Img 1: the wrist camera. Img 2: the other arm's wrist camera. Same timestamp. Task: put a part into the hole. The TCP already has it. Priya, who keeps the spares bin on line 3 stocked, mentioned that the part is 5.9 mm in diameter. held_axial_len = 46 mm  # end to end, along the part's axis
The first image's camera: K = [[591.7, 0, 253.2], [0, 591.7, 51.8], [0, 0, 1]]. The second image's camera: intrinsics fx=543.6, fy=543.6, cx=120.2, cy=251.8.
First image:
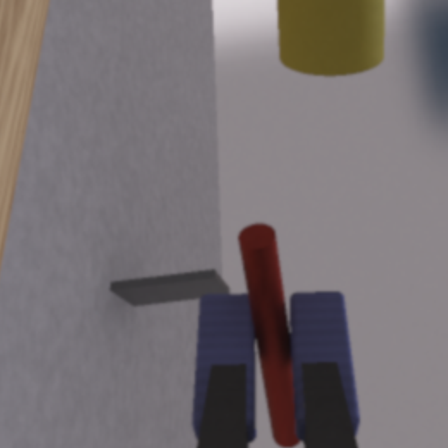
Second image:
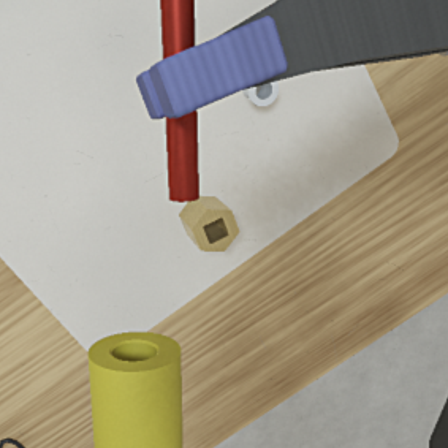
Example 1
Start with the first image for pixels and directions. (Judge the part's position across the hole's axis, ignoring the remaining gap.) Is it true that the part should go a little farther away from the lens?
Yes
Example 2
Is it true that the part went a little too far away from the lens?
No
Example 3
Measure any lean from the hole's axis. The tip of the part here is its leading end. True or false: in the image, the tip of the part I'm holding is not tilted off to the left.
False
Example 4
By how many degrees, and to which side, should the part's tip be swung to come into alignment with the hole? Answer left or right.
3.8 degrees, right
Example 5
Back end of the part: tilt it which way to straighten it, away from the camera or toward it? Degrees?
Toward the camera, 2.1°
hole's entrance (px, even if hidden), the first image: (331, 55)
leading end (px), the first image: (256, 235)
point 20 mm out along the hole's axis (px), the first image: (332, 164)
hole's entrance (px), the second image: (134, 350)
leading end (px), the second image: (184, 198)
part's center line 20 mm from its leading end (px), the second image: (180, 89)
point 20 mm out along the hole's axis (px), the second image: (129, 240)
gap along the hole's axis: 24 mm
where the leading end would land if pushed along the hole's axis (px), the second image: (186, 316)
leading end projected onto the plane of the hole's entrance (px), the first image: (246, 93)
